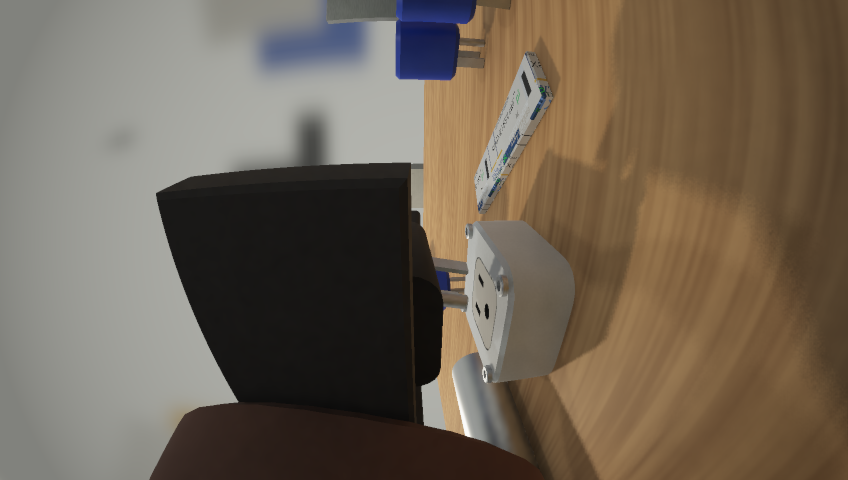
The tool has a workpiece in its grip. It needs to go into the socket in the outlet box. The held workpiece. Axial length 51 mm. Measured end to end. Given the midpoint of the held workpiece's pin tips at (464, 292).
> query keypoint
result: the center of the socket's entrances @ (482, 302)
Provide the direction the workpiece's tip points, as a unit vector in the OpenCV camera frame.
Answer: [0.99, 0.15, 0.07]
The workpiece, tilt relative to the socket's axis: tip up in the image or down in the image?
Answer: down
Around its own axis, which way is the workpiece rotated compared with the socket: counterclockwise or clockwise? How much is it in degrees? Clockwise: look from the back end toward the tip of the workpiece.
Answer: clockwise, 2 deg
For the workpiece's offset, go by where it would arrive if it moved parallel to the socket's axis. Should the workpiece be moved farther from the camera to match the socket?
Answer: Yes
